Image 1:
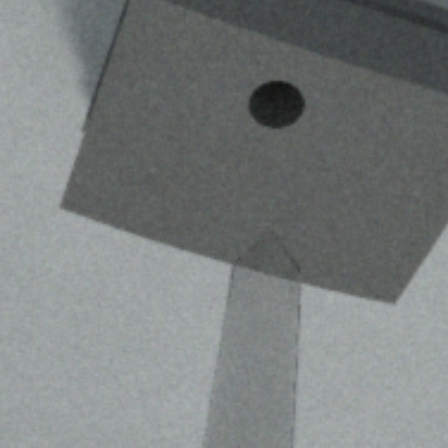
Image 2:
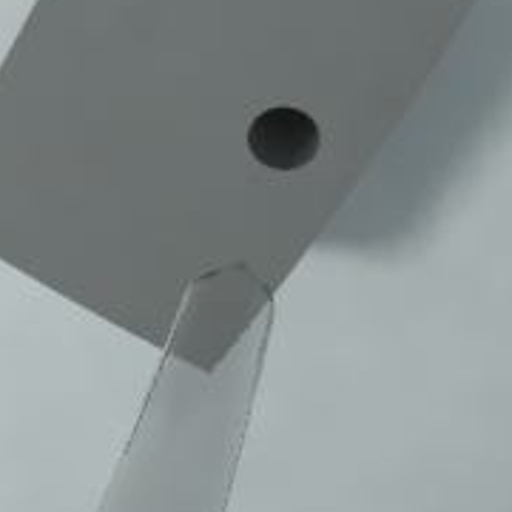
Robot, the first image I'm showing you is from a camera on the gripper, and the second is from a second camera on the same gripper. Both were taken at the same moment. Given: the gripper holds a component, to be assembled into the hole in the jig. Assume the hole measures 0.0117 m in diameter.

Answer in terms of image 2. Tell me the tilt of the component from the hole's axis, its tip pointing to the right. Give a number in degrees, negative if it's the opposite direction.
-0.4
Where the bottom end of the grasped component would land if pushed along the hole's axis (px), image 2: (280, 131)
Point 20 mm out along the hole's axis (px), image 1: (277, 158)

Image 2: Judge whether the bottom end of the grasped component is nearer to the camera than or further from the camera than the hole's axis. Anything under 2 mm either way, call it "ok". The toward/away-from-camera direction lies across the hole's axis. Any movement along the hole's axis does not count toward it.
ok

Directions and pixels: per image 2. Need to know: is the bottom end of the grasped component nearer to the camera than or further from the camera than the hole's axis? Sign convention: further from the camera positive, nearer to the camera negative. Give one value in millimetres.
-1.2
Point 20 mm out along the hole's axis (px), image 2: (268, 196)
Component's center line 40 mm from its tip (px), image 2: (178, 464)
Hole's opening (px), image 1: (276, 105)

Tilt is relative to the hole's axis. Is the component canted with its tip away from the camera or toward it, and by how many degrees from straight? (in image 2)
Tip away from the camera, 2.9°

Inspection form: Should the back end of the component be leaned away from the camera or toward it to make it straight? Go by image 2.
The back end should be leaned 2.9° away from the camera.
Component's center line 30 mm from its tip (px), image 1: (256, 374)

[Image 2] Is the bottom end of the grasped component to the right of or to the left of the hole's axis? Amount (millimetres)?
Left, 0.9 mm
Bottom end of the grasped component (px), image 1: (269, 237)
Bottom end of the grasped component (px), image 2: (240, 268)
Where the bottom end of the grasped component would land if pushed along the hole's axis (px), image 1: (270, 108)
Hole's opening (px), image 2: (283, 138)
